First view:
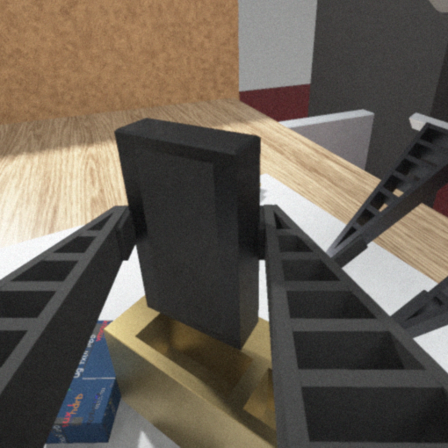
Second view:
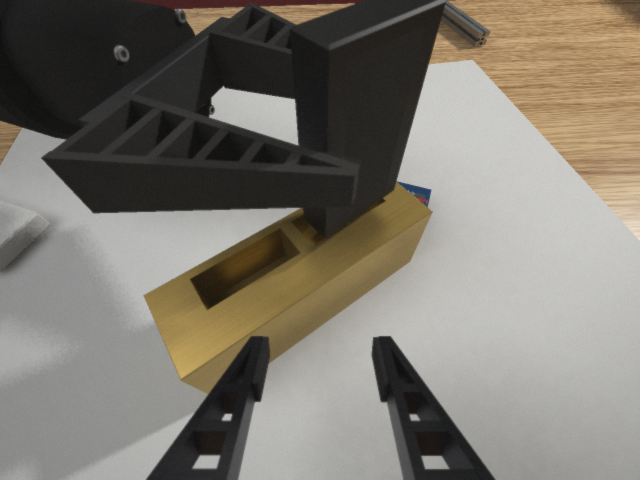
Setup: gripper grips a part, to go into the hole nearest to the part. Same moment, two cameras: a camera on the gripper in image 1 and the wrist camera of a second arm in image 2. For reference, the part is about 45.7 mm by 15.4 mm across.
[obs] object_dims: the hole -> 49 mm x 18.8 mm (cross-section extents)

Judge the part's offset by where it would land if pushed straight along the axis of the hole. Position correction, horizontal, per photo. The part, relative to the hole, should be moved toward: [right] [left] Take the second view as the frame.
Left
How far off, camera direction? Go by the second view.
5 mm too close to the camera.
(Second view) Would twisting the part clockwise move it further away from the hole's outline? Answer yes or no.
No
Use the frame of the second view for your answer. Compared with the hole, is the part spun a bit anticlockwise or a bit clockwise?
anticlockwise
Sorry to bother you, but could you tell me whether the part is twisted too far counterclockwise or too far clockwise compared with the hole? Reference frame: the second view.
Counterclockwise
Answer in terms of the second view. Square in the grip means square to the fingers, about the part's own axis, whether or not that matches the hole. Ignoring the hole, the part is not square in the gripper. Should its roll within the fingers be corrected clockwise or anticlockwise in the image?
Anticlockwise
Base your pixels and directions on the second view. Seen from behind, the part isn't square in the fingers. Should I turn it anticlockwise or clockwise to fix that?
anticlockwise
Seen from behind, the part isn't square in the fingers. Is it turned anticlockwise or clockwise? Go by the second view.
clockwise
